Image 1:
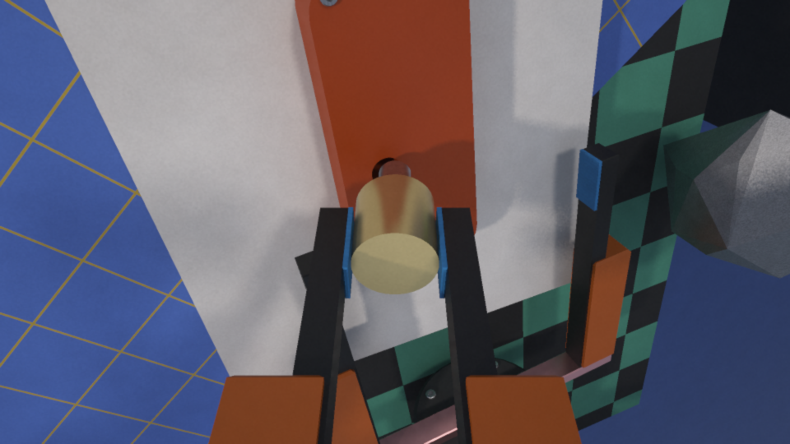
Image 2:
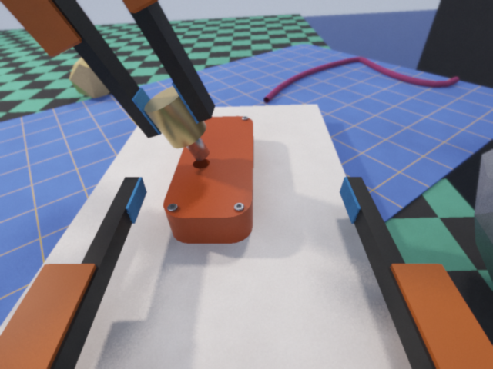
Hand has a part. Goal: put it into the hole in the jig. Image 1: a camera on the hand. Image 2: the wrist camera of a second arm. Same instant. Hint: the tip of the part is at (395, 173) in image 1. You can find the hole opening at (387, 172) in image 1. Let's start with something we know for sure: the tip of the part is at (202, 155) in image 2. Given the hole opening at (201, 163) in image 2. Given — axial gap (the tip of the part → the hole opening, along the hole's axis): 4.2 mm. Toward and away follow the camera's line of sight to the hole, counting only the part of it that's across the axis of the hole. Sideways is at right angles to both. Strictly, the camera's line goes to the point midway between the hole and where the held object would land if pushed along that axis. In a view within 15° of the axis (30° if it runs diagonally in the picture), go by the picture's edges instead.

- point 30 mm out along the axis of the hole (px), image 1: (426, 228)
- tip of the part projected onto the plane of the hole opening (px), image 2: (203, 161)
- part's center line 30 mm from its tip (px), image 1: (395, 248)
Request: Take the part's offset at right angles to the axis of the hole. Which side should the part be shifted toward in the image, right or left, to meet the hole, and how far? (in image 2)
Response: Left, 1 mm
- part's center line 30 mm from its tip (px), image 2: (170, 108)
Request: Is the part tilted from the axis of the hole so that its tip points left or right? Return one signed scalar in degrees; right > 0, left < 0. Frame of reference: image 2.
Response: 20.8
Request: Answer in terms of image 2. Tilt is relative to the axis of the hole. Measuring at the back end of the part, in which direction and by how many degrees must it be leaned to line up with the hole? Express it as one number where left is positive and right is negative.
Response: -20.8°
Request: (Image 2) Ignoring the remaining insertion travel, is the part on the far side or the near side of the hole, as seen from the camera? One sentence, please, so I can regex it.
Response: It is on the far side.
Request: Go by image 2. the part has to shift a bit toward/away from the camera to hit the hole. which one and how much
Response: toward, 1 mm
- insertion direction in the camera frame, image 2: [0.05, 0.76, 0.65]
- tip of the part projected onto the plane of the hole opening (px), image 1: (390, 166)
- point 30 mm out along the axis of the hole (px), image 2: (191, 111)
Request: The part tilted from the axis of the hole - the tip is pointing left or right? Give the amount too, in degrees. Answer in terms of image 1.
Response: right, 20.5°
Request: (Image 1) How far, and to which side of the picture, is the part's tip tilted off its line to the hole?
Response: 20.5° to the right
